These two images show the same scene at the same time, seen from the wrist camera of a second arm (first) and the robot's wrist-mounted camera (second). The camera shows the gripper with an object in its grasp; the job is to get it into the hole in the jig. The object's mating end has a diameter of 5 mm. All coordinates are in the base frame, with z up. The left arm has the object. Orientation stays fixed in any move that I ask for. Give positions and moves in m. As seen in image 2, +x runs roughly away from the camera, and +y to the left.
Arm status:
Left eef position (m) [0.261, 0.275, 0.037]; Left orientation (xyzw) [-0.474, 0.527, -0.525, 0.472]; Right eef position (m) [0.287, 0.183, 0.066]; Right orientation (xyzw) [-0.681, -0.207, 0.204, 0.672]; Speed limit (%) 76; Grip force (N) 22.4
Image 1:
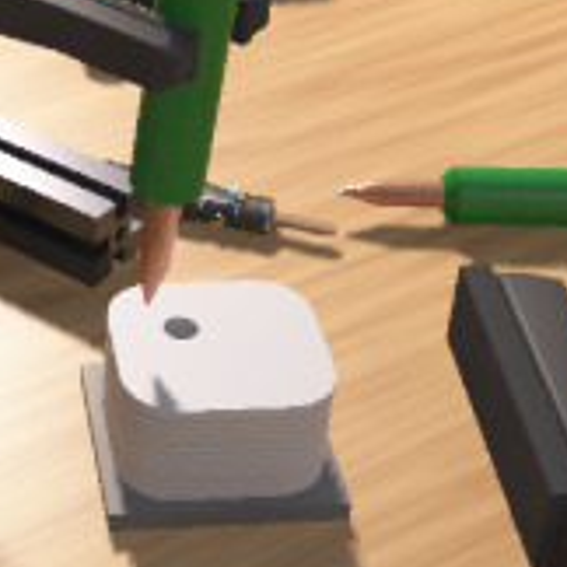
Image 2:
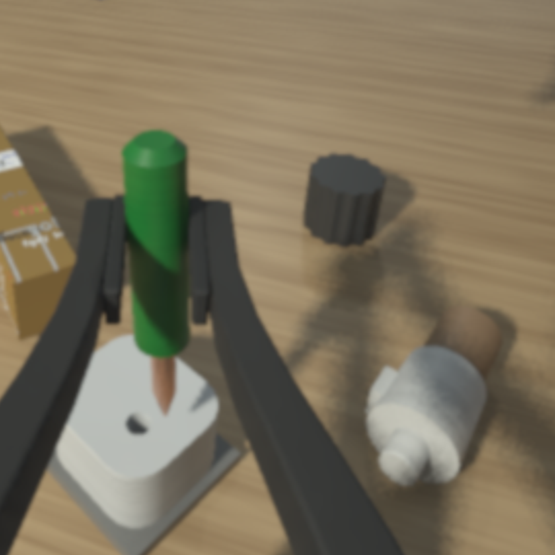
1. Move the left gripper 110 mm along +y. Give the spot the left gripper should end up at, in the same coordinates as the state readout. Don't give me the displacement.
[0.261, 0.385, 0.037]
